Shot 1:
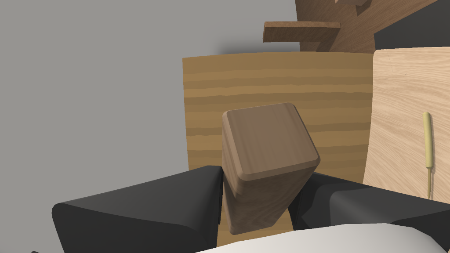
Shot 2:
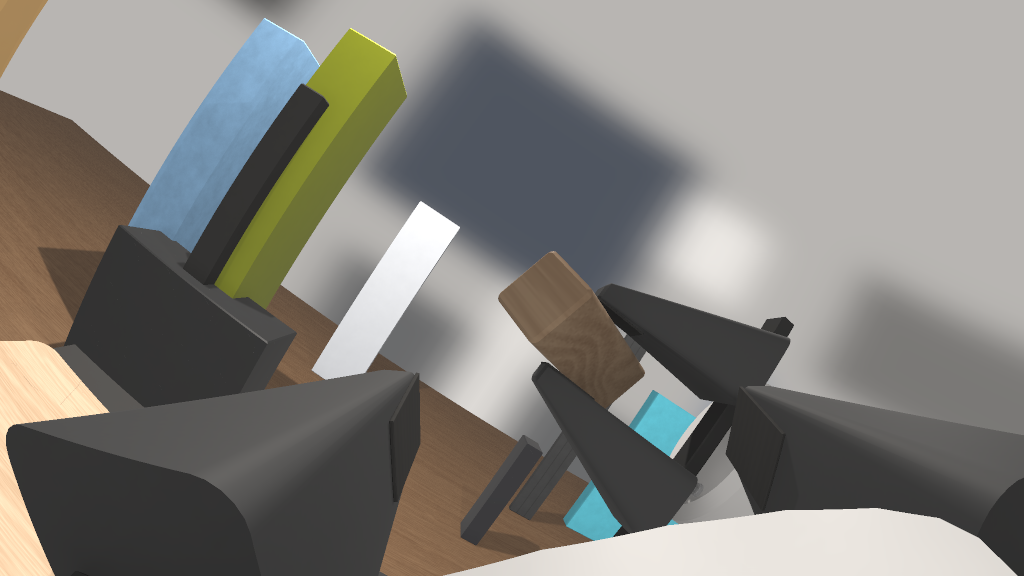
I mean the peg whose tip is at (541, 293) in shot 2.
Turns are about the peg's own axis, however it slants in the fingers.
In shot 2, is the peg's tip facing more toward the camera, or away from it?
Toward
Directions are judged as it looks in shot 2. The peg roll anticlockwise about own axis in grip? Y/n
No
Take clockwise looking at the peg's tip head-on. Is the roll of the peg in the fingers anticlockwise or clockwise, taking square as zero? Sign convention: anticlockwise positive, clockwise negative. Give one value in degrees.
-15
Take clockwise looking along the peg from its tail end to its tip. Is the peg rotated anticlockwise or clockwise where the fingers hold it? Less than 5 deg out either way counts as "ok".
Anticlockwise
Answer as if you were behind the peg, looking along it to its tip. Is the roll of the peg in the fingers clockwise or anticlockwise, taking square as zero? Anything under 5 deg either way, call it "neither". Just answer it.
Anticlockwise
